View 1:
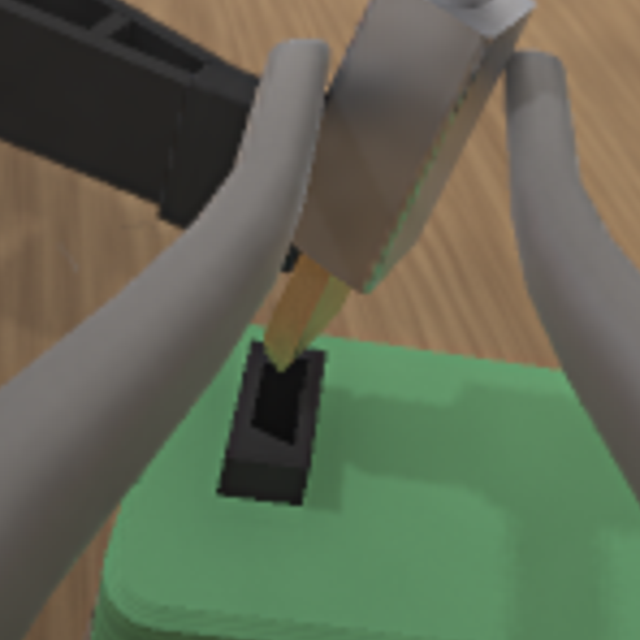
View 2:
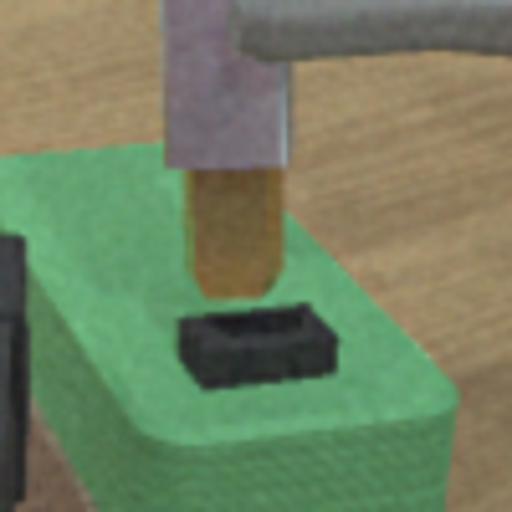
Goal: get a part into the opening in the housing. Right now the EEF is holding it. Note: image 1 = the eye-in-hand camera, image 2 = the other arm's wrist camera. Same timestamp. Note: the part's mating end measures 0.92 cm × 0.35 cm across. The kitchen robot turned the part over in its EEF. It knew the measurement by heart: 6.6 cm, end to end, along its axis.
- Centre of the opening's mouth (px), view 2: x=258, y=324

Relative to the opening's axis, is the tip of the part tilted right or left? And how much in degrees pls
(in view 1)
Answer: 12° left

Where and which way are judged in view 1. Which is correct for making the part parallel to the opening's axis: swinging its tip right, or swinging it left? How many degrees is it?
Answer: 12° right

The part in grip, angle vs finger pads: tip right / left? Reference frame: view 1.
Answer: Left

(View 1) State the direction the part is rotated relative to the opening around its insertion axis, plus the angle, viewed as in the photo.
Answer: clockwise, 26°

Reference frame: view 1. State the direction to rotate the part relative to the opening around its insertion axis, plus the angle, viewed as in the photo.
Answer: counterclockwise, 26°
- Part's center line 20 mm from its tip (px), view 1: x=375, y=166
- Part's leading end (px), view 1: x=289, y=346
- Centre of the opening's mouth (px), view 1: x=279, y=397
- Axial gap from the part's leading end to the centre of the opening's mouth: 3.1 mm
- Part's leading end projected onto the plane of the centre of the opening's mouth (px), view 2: x=231, y=327
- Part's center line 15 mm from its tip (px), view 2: x=230, y=133
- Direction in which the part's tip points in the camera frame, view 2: [0.04, 0.96, 0.28]

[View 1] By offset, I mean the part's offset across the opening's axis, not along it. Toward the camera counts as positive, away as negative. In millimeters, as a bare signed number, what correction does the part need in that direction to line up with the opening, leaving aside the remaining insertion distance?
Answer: 2.7

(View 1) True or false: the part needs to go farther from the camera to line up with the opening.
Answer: False
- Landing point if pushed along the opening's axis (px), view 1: x=283, y=373
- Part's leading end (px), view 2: x=233, y=297
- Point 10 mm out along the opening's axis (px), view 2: x=266, y=224
